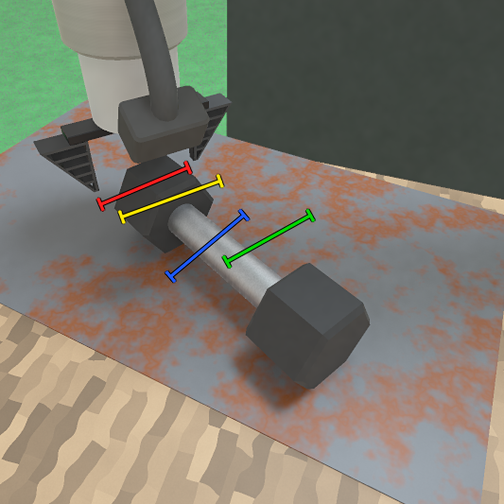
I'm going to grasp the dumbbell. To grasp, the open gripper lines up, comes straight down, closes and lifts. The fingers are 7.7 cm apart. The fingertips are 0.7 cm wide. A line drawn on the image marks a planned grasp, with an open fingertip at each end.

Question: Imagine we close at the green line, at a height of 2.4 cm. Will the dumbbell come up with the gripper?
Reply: No.
